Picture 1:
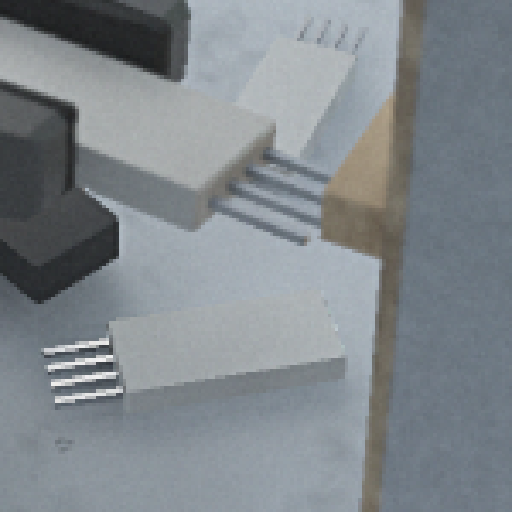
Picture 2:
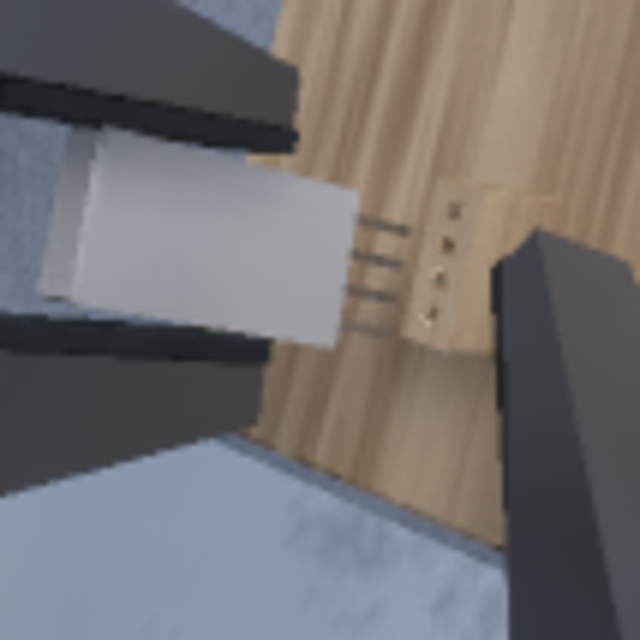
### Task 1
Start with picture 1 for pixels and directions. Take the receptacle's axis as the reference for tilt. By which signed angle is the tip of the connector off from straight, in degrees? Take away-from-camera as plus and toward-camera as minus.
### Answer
-3°
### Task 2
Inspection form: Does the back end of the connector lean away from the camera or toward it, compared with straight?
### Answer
The back end leans 3° away from the camera.
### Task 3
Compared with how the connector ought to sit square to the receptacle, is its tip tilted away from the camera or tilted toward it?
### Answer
Toward it
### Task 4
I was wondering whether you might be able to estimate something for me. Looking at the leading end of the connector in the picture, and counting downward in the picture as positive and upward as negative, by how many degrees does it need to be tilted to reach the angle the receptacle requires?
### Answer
-3°
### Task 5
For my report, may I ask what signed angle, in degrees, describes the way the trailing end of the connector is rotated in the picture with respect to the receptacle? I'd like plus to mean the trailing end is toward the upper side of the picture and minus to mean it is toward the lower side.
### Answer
+3°
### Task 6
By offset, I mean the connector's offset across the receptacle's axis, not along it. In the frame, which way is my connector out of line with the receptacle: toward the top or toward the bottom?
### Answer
bottom
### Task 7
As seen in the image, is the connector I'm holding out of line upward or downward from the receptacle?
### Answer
downward
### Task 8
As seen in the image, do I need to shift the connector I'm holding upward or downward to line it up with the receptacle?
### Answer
upward
